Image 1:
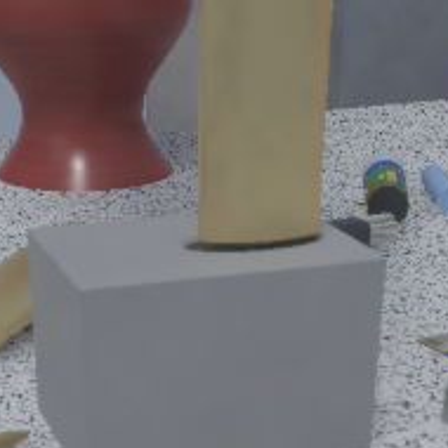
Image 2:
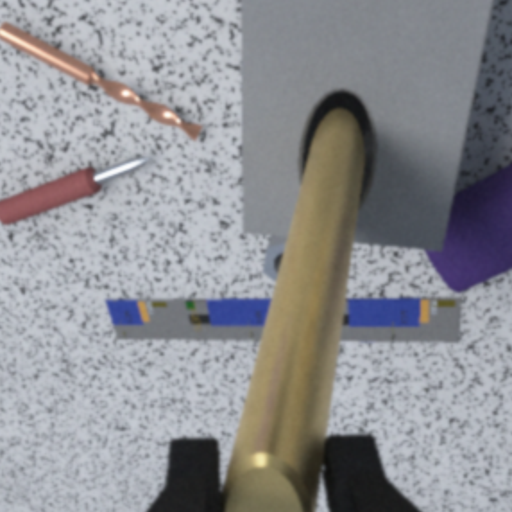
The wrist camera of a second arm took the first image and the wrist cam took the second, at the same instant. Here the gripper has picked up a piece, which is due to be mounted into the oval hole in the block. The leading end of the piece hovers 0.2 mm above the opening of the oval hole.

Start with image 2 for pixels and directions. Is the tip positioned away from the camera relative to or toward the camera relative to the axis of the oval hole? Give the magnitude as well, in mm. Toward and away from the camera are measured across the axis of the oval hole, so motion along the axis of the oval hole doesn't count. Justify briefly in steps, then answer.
Image 2: tip at (336, 166), oval hole at (337, 160)
Image 1: tip at (258, 238), oval hole at (252, 239)
Let g be the gap along the axis, d the offset away from image 2's camera, and s the offset to the right in image 2
s ≈ 0.1 mm
In image 2 it looks 1.5 mm out along the axis: 0.45 g + 0.89 d = 1.5
In image 1 it looks 0.3 mm out along the axis: 0.97 g + 0.07 d + 0.24 s = 0.3
Solving: g = 0.2 mm, d = 1.6 mm
So: Away, 1.6 mm

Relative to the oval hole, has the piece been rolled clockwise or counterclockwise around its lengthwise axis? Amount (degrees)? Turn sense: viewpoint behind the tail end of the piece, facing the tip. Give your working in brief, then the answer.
Across its tip, its midline runs from (313, 165) to (359, 168)
Matched to the oval hole, that would run from (313, 165) to (359, 168)
So it's rolled about 0°
So: 0°
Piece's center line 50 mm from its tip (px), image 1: (265, 25)
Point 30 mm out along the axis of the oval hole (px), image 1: (256, 116)
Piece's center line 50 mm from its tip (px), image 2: (315, 272)
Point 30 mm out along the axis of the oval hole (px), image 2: (325, 219)
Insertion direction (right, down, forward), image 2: [0.21, -0.66, 0.72]
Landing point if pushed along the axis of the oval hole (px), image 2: (336, 166)
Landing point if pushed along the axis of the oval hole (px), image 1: (258, 239)
